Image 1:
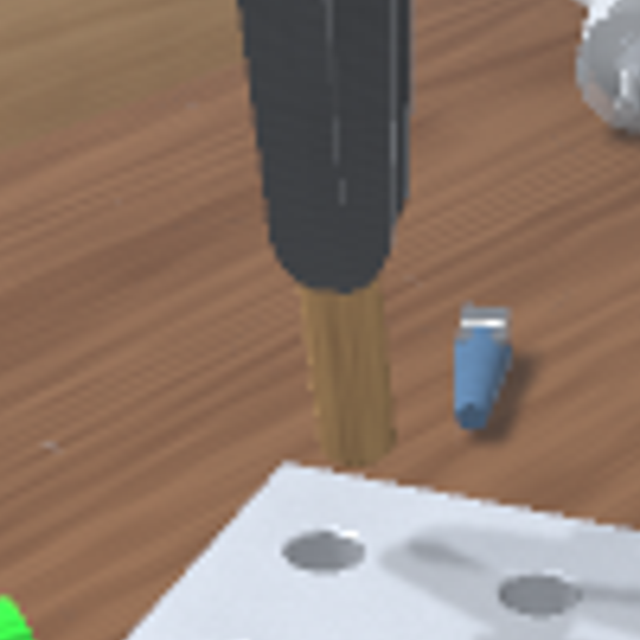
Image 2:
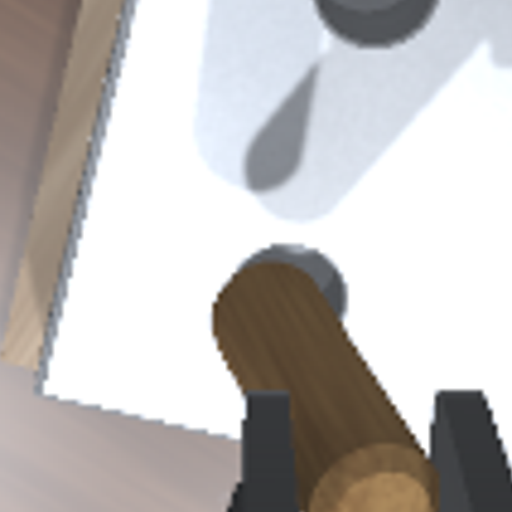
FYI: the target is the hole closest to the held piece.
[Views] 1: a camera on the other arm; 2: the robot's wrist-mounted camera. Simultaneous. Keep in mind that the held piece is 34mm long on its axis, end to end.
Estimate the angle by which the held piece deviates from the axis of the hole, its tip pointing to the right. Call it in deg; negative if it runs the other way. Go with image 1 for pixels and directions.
+3

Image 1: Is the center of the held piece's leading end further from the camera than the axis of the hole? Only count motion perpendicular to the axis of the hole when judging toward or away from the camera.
yes

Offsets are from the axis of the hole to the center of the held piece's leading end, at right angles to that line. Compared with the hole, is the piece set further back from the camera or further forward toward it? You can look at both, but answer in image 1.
Further back

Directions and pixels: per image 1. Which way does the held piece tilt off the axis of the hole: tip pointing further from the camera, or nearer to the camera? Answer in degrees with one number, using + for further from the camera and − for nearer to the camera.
+11

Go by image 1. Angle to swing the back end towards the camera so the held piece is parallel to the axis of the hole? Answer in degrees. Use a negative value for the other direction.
-11

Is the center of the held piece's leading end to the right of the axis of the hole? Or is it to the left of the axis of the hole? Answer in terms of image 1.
right

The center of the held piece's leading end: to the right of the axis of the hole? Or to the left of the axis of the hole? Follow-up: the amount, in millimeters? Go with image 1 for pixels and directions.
right, 4.6 mm

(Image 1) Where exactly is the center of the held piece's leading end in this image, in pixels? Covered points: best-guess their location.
(358, 449)

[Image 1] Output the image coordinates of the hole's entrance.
(325, 550)

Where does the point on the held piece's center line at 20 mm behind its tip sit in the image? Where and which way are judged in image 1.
(342, 302)

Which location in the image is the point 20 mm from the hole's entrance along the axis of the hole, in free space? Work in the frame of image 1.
(315, 394)

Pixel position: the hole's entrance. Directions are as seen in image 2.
(287, 300)

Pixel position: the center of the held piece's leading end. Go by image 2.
(263, 309)

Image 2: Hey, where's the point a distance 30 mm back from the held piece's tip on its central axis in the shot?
(367, 490)

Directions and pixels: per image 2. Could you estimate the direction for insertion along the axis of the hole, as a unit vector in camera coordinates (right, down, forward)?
[0.00, -0.39, 0.92]

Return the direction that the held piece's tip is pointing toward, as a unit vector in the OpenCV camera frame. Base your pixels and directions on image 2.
[-0.20, -0.39, 0.90]

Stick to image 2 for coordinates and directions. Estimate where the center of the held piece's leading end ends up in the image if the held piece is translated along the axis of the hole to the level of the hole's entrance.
(260, 252)

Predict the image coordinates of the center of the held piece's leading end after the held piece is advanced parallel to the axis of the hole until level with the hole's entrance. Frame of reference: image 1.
(363, 542)

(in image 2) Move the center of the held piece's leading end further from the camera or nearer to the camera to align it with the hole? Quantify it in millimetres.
further, 4.4 mm

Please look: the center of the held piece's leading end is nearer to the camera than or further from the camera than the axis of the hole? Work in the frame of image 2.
nearer
